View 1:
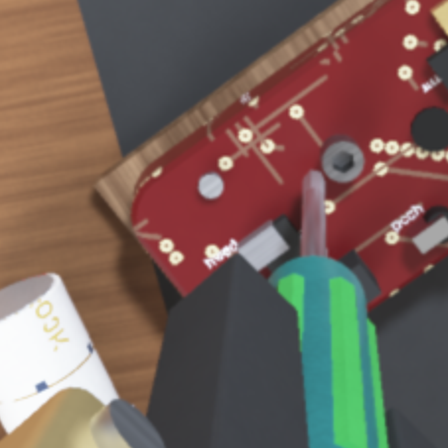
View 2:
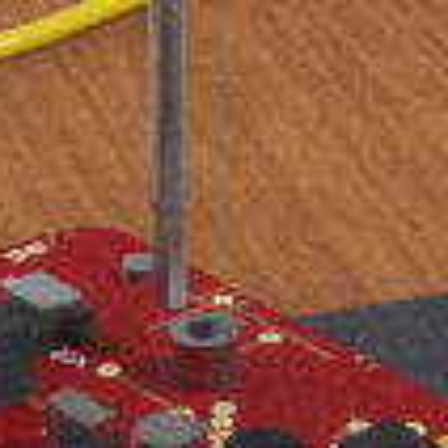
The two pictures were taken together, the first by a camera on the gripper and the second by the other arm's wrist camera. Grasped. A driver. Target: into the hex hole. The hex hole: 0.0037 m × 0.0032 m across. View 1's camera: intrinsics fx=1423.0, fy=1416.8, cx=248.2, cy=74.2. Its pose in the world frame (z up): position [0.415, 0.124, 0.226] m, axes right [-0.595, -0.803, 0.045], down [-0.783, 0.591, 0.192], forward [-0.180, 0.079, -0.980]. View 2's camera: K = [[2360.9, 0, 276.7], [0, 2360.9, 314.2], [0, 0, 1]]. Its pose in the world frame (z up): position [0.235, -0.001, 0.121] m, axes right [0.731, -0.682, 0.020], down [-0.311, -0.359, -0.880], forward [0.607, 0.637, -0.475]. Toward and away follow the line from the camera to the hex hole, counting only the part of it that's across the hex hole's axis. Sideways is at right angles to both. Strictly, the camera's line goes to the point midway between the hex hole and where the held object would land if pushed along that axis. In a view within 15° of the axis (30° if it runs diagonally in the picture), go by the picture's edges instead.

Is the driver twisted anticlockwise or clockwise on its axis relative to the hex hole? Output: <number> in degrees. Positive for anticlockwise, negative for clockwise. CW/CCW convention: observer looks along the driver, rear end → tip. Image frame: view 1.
12

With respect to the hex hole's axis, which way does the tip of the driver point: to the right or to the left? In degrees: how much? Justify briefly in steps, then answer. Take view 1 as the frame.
Tip at (313, 179)
50 mm back along its center line: (313, 295)
If it were straight, that would be at (352, 293)
The difference has a component of 37.6 px to the left
At about 8.63 px/mm, that's 37.6 / 8.63 = 4.4 mm
Its rear end leans asin(4.4 / 50) = 5° that way, so its tip points to the right
So: 5° right
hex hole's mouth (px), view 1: (343, 161)
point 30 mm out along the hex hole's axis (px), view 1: (368, 220)
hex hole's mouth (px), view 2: (204, 329)
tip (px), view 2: (171, 304)
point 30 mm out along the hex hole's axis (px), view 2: (205, 12)
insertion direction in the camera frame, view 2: [-0.02, 0.88, 0.47]
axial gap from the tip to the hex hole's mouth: 0.3 mm
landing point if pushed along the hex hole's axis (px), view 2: (171, 306)
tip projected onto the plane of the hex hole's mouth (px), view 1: (313, 179)

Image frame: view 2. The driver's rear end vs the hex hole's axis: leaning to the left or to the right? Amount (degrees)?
1° left
